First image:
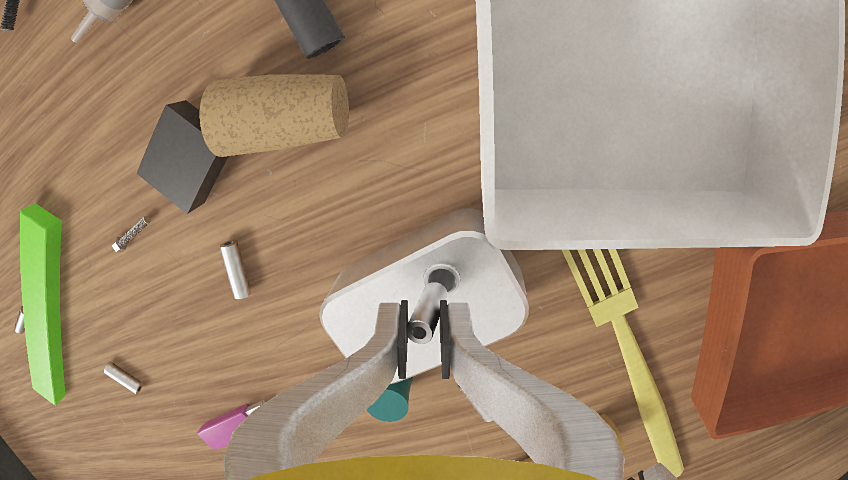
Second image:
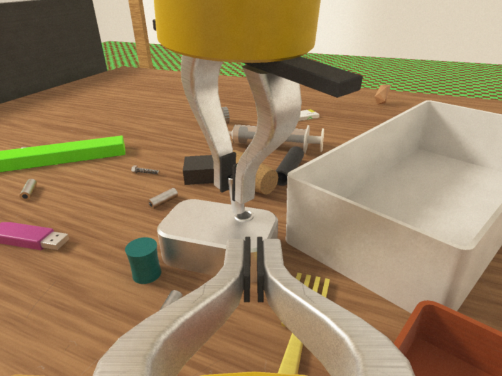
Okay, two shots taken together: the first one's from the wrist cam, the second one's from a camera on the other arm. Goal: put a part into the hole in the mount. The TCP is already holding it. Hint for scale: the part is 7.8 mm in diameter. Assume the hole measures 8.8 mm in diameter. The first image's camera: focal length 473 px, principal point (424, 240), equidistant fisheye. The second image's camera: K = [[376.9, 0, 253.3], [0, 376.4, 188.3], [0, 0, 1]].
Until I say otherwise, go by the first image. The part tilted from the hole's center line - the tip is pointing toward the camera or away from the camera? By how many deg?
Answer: Toward, 1 deg
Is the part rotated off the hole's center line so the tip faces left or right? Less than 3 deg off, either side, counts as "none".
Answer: Right
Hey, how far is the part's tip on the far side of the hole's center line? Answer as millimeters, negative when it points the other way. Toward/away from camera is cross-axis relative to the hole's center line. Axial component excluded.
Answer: 2.7
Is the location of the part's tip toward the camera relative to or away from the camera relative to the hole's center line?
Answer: Away
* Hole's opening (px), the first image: (441, 281)
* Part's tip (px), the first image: (435, 293)
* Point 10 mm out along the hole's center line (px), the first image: (439, 296)
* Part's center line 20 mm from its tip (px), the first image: (421, 326)
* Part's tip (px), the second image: (238, 210)
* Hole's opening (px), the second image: (243, 214)
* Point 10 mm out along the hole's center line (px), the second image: (243, 201)
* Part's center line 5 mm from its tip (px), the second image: (237, 203)
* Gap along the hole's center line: 3.3 mm
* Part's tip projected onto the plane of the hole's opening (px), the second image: (239, 215)
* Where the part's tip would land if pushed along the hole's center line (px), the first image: (436, 288)
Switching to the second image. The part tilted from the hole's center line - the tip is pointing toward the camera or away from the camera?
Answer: Toward
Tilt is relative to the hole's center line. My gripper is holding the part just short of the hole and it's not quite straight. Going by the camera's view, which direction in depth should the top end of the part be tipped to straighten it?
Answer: Toward the camera
